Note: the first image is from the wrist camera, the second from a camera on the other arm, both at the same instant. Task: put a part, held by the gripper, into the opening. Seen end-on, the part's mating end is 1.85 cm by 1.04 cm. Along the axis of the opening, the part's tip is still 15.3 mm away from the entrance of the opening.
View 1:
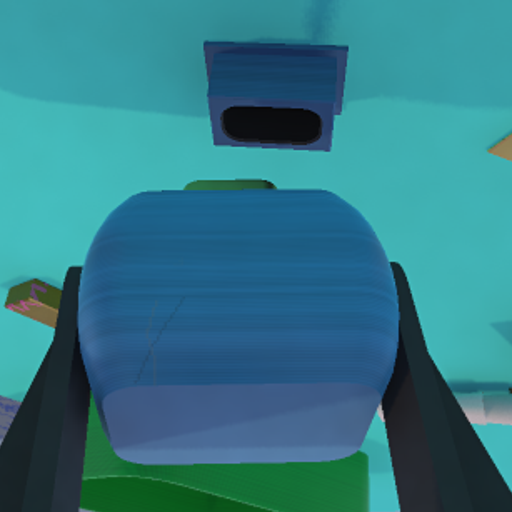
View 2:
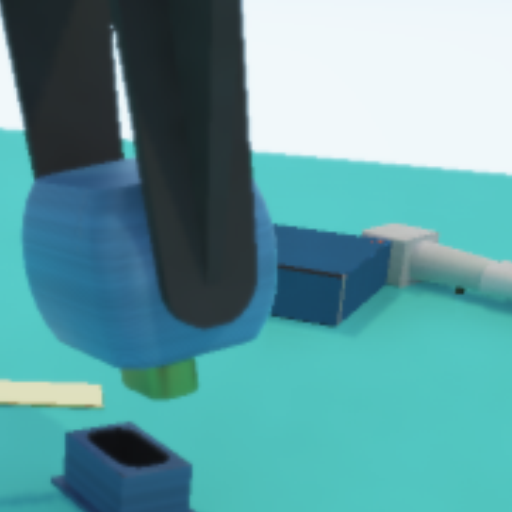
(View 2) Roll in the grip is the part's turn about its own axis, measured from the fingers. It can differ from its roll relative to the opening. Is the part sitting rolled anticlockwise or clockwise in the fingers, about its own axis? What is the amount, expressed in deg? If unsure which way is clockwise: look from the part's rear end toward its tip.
0°

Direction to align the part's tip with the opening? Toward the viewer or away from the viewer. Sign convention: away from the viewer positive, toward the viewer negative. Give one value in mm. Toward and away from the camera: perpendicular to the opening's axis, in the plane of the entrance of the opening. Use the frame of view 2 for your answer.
4.3

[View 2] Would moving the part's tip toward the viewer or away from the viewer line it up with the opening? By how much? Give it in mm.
away, 4.3 mm

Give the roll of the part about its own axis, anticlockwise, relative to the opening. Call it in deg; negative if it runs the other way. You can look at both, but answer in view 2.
-5

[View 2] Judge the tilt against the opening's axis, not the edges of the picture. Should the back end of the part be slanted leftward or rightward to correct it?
It should be slanted rightward.

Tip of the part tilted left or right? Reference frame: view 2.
Right

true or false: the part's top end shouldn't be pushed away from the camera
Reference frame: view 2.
true
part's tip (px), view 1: x=229, y=196
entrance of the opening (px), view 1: x=271, y=125
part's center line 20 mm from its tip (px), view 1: x=233, y=288
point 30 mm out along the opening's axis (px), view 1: x=258, y=264
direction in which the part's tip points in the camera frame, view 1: [-0.02, -0.72, 0.69]
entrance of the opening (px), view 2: x=127, y=446
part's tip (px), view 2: x=160, y=387
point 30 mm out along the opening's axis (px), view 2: x=136, y=308
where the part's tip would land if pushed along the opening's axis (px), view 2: x=154, y=457
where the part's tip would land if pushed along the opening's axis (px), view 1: x=237, y=131

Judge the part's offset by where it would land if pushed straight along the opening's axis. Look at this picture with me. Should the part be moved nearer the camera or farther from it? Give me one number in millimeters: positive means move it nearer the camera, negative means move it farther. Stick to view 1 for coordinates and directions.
+3.2 mm

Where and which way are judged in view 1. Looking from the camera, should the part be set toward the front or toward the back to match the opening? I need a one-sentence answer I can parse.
It should be set toward the front.
